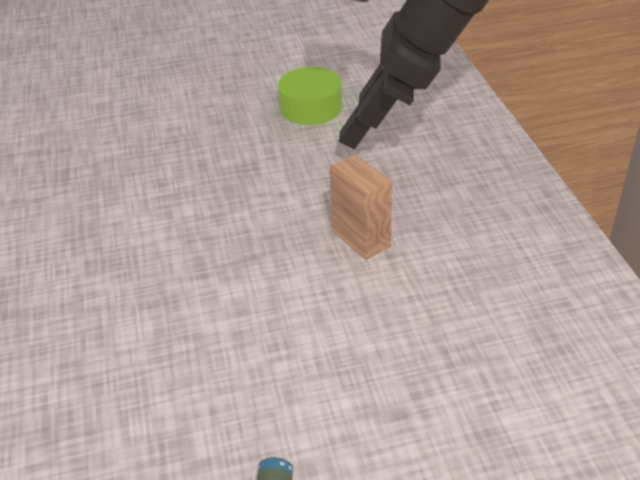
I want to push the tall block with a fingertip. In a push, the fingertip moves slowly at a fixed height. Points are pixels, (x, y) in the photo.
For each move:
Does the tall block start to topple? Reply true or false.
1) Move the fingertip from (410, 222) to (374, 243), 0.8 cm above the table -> false
